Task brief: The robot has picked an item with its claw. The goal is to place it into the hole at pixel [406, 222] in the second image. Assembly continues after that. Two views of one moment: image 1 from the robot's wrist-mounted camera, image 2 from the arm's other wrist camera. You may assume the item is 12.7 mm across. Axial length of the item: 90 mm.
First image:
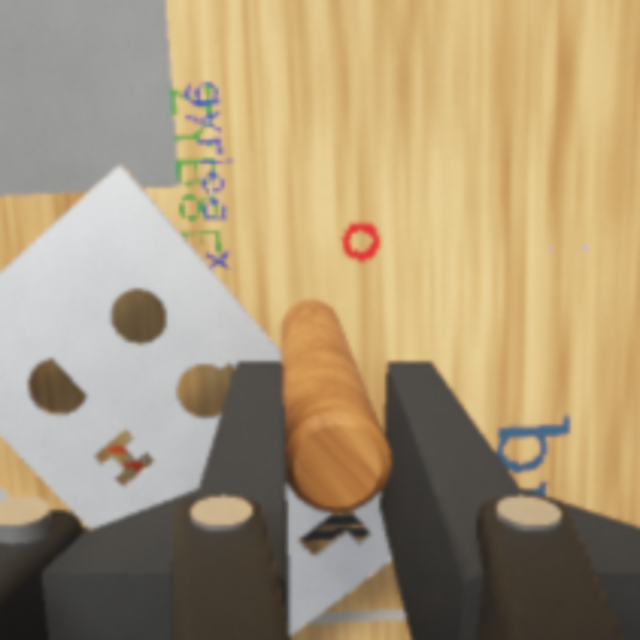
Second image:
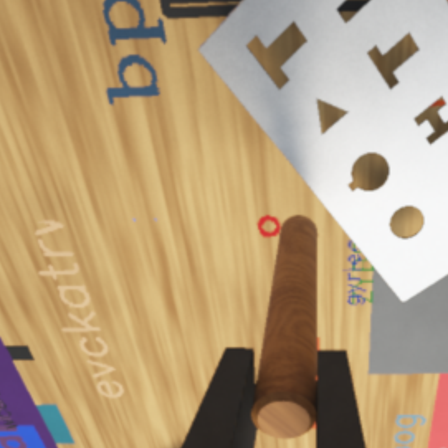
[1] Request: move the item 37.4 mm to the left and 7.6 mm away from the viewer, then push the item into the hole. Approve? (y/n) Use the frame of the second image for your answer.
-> No. That move goes the wrong way. Move the item 37.4 mm to the right and 7.6 mm away from the viewer. Then guide it straight in.
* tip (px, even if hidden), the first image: (310, 327)
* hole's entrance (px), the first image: (138, 317)
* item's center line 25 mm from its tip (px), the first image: (315, 351)
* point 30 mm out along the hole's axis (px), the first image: (116, 342)
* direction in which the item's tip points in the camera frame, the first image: [0.01, -0.27, 0.96]
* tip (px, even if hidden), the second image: (299, 231)
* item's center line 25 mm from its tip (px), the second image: (296, 265)
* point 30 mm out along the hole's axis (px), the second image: (420, 261)
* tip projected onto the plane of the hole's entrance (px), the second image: (300, 218)
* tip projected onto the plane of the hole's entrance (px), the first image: (308, 319)
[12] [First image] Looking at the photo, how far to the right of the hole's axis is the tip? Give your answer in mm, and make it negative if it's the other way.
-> +38.1
